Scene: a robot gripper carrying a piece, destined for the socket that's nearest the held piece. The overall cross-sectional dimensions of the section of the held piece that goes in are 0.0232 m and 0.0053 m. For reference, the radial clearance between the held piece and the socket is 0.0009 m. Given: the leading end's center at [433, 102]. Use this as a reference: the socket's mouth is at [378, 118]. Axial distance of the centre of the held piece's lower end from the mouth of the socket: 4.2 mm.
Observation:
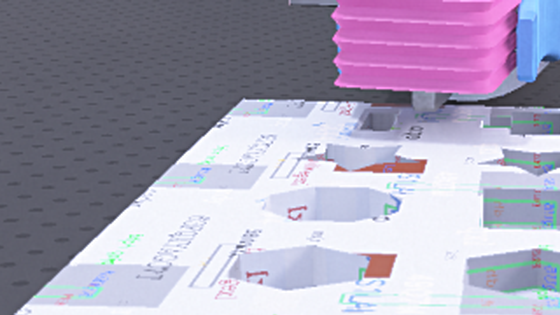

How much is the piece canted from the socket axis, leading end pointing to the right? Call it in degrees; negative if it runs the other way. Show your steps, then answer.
Leading end at [433, 102]
20 mm back along its center line: [432, 14]
If it were straight, that would be at [432, 14]
The difference has a component of 0.0 px to the right
At about 4.38 px/mm, that's 0.0 / 4.38 = 0.0 mm
Its top leans asin(0.0 / 20) = 0° that way
=> 0
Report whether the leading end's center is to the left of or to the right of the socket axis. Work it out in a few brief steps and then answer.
Leading end at [433, 102], socket at [378, 118]
Gap along the axis ≈ 4.2 mm
Pushed straight in, it lands at [433, 120]
Its miss has a component of 55.3 px to the right
Scale that way ≈ 4.25 px/mm
Offset = 55.3 / 4.25 = 13.0 mm
=> Right
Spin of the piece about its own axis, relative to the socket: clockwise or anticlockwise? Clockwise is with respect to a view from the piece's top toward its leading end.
Clockwise
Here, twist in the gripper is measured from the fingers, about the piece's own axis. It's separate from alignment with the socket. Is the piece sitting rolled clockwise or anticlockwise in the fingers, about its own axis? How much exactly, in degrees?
7° clockwise
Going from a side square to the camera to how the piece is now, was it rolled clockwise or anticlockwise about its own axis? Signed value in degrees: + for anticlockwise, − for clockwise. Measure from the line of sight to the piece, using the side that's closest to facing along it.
-12
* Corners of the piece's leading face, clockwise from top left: [413, 110], [432, 93], [452, 94], [434, 111]
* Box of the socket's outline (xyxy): [356, 108, 398, 130]
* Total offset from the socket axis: 13.0 mm
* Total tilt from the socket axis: 0°
